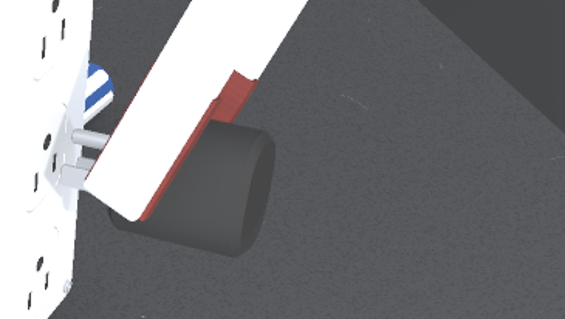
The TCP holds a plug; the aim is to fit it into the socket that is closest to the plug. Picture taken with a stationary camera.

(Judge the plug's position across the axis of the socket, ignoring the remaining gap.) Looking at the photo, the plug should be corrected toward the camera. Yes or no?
Yes
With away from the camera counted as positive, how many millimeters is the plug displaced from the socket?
3.6 mm
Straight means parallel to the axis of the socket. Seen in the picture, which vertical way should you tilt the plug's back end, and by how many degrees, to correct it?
Down, 3°
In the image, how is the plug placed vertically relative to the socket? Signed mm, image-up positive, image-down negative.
+3.4 mm
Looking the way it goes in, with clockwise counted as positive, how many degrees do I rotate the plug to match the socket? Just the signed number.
-18
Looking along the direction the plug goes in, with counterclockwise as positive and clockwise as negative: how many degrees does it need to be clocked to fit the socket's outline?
18°
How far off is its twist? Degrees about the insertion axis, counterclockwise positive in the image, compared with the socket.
-18
